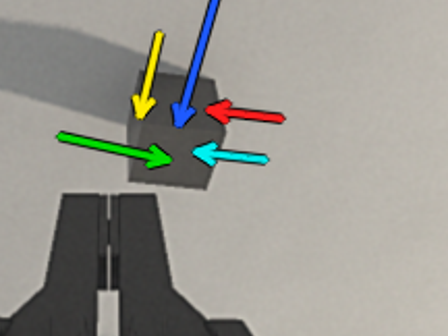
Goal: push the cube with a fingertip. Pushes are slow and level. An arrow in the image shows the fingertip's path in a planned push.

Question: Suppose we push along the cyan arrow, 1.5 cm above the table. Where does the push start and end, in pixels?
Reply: From (264, 159) to (196, 152)

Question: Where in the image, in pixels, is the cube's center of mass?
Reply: (172, 129)

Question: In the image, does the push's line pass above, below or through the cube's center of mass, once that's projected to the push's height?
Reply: Below it

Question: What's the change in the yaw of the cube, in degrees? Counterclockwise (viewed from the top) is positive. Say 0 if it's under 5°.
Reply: -14
